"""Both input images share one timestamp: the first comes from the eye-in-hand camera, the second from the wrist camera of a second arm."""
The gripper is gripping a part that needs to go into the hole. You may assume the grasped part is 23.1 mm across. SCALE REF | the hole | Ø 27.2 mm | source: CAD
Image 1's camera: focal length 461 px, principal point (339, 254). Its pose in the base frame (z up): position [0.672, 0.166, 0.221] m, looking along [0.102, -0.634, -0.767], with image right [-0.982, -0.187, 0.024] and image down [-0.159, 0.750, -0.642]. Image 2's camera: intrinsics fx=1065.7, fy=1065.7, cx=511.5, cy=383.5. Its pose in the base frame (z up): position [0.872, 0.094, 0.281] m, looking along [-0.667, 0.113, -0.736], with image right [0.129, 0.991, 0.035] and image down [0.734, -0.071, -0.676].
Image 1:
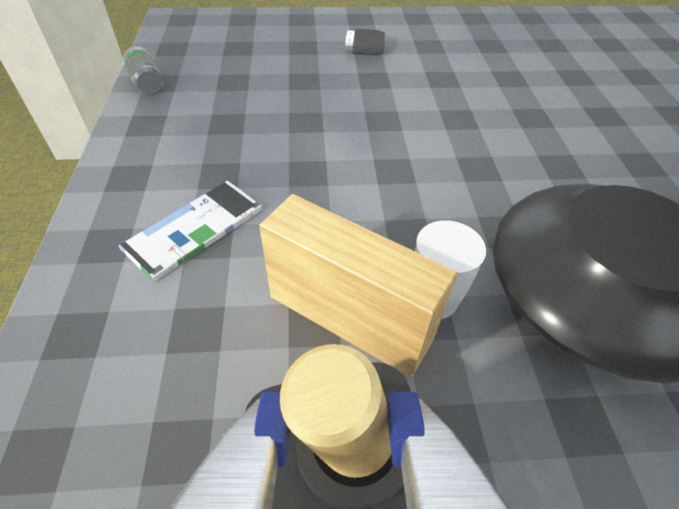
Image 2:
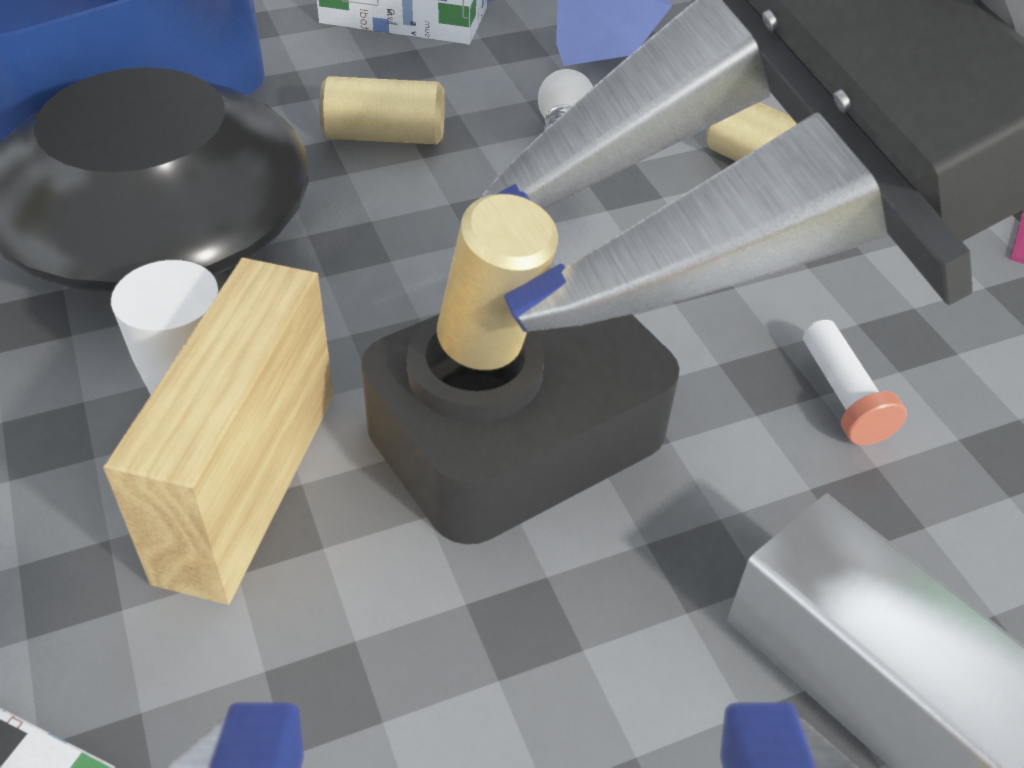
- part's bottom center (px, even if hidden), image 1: (356, 436)
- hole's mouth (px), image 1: (355, 439)
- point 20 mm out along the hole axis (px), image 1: (358, 415)
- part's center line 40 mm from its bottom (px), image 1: (332, 396)
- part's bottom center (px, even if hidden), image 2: (478, 337)
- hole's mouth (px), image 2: (475, 354)
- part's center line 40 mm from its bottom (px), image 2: (507, 240)
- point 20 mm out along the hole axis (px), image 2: (476, 299)
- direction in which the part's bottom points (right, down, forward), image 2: [-0.19, 0.54, 0.82]
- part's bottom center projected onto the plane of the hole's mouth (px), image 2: (478, 352)
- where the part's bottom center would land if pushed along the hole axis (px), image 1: (356, 442)

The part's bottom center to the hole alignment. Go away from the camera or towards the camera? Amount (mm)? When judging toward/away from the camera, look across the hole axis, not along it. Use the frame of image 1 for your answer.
away, 0.8 mm

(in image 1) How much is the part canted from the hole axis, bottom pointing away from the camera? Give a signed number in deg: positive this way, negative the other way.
8

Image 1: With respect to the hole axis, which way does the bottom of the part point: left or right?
right

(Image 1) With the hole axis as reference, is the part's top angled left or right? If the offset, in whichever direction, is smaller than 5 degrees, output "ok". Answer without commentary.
left

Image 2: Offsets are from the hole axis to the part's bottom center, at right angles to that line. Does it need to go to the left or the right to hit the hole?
left

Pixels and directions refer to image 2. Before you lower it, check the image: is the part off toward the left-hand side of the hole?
No

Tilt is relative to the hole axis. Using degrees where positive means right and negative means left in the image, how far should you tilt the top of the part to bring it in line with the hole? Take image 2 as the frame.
-9°

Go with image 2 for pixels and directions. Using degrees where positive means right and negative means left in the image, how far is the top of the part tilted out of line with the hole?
9°
